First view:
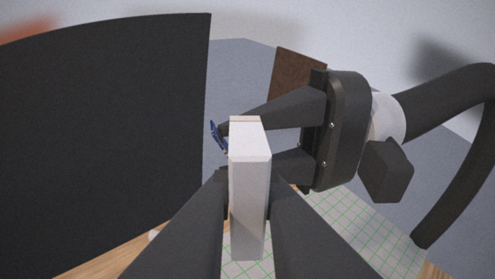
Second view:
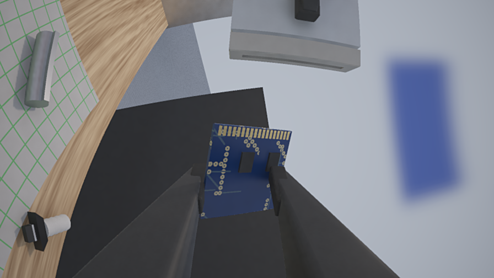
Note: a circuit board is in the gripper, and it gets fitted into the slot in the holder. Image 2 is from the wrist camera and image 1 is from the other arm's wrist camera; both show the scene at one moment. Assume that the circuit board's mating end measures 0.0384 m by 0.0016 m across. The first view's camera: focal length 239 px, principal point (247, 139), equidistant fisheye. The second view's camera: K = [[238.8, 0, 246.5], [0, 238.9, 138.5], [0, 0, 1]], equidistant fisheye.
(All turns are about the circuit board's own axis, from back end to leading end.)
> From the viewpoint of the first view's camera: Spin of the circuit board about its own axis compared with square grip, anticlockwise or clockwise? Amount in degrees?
anticlockwise, 31°
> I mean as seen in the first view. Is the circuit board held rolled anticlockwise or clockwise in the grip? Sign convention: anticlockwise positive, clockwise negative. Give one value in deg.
31
